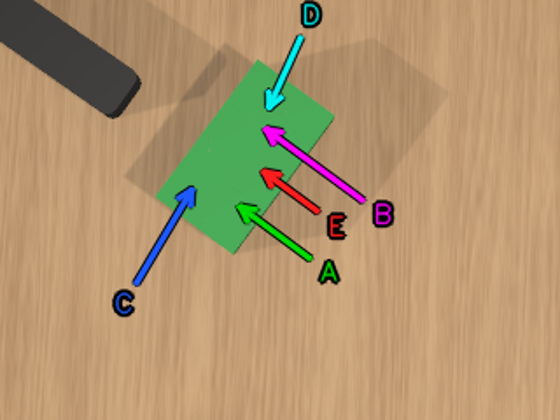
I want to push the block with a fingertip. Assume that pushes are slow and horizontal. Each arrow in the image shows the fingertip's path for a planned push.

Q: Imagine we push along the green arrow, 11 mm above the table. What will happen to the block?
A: It slides, and turns clockwise by about 25° (seen from above).
